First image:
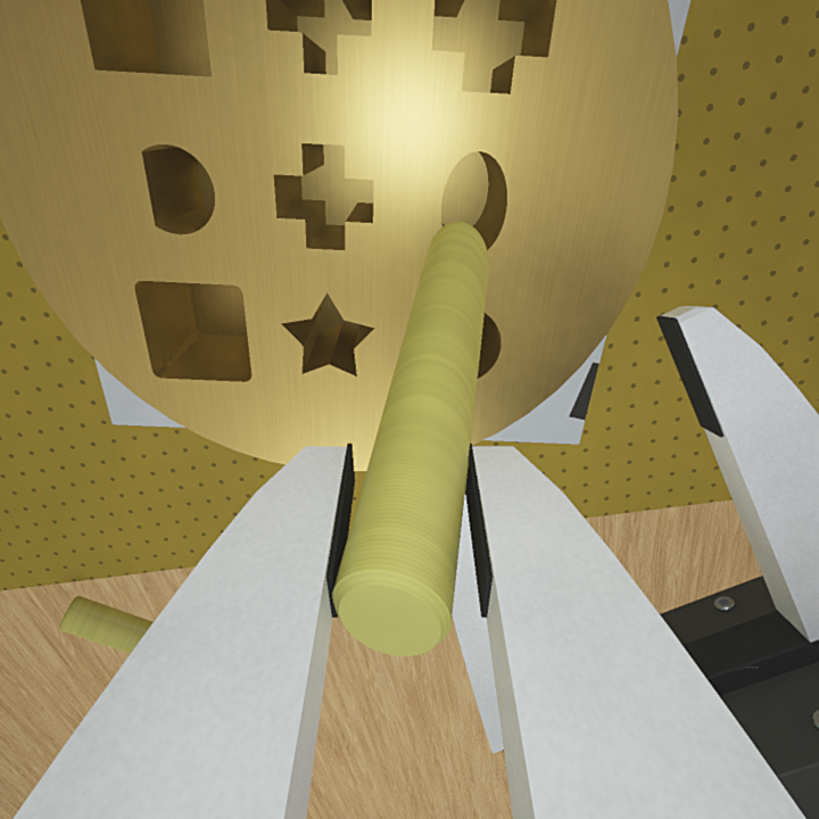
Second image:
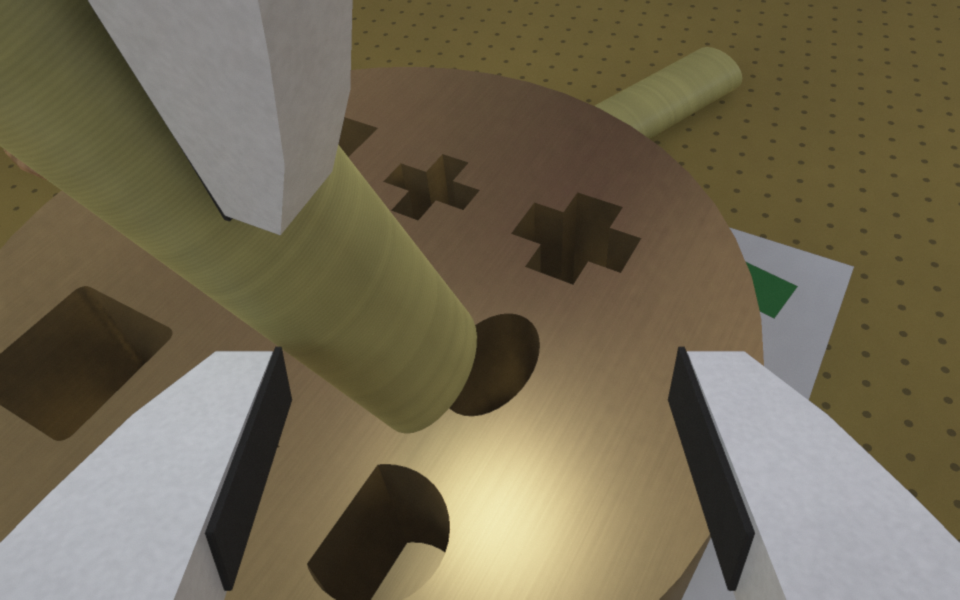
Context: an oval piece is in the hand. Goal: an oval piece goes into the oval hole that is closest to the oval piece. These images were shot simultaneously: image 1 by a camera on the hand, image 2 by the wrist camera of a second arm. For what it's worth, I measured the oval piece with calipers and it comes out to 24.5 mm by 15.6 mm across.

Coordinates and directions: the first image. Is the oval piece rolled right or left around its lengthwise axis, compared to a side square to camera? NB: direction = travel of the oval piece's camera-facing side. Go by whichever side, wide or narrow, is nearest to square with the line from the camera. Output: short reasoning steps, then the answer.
Across its tip, its midline runs from (431, 264) to (483, 268)
Square to the camera, that would run from (431, 262) to (483, 271)
So it's rolled about 7° left
Answer: Left

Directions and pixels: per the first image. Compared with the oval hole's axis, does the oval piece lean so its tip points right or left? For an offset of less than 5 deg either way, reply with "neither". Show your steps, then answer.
Tip at (457, 266)
50 mm back along its center line: (430, 408)
If it were straight, that would be at (482, 342)
The difference has a component of 46.7 px left
At about 5.8 px/mm, that's 46.7 / 5.8 = 8.1 mm
Its tail end leans asin(8.1 / 50) = 9° that way, so its tip points right
Answer: Right

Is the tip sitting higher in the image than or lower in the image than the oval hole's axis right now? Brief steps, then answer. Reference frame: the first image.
Tip at (457, 266), oval hole at (474, 207)
Gap along the axis ≈ 11.0 mm
Pushed straight in, it lands at (453, 256)
Its miss has a component of 49.0 px down in the image
Scale that way ≈ 3.99 px/mm
Offset = 49.0 / 3.99 = 12.3 mm
Answer: Lower

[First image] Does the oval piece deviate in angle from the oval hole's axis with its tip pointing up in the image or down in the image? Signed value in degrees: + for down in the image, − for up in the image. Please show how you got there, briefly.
Tip at (457, 266)
50 mm back along its center line: (430, 408)
If it were straight, that would be at (482, 342)
The difference has a component of 72.9 px down in the image
At about 5.24 px/mm, that's 72.9 / 5.24 = 13.9 mm
Its tail end leans asin(13.9 / 50) = 16° that way, so its tip points up in the image
Answer: -16

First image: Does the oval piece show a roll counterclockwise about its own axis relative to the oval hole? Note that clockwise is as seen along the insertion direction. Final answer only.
Yes

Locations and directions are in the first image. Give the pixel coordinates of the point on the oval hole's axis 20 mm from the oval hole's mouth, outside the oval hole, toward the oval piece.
(483, 220)

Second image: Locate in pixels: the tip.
(431, 369)

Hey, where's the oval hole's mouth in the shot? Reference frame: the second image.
(490, 362)

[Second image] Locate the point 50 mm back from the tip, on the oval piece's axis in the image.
(265, 207)

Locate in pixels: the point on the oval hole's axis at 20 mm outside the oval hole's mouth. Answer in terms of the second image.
(484, 295)

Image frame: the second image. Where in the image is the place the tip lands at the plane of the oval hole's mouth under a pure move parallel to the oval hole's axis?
(438, 403)
